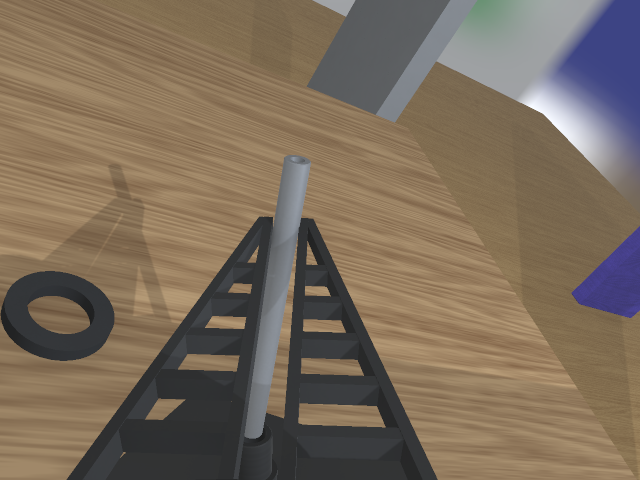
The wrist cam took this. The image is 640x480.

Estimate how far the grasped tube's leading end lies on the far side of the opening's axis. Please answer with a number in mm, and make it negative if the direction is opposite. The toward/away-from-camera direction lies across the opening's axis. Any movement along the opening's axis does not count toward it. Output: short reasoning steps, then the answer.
Leading end at [251, 430], opening at [252, 433]
Gap along the axis ≈ 0.8 mm
Pushed straight in, it lands at [251, 432]
Its miss has a component of 1.2 px away from the camera
Scale that way ≈ 1.76 px/mm
Offset = 1.2 / 1.76 = 0.7 mm
Answer: 0.7
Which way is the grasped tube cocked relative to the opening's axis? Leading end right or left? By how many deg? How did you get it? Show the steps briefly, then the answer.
Leading end at [251, 430]
50 mm back along its center line: [270, 318]
If it were straight, that would be at [251, 309]
The difference has a component of 19.0 px right
At about 2.99 px/mm, that's 19.0 / 2.99 = 6.4 mm
Its rear end leans asin(6.4 / 50) = 7° that way, so its leading end points left
Answer: Left, 7°
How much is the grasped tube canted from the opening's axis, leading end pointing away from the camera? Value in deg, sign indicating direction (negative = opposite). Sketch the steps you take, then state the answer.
If it were straight, the grasped tube would be seen about 52° from end-on
It's seen about 46° from end-on
Its rear end leans 52 - 46 = 6° toward the camera, so its leading end points away from the camera
Answer: 6
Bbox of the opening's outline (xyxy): [237, 424, 266, 443]
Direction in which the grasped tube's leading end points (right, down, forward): [-0.18, 0.88, 0.44]
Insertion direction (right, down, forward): [-0.04, 0.93, 0.36]
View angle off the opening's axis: 52°
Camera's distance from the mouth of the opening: 24.1 cm
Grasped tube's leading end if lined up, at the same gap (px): [252, 431]
